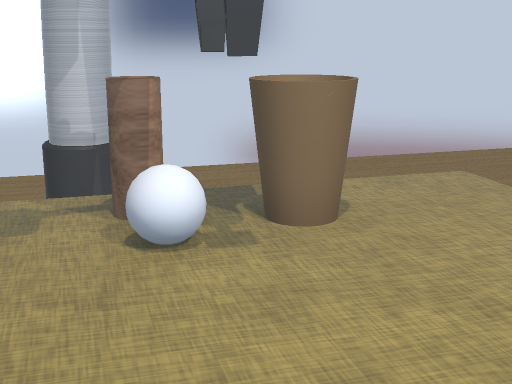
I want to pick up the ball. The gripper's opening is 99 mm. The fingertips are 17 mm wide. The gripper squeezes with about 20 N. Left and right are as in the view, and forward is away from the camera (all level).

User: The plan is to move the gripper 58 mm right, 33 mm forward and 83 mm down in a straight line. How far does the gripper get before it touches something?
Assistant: About 36 mm
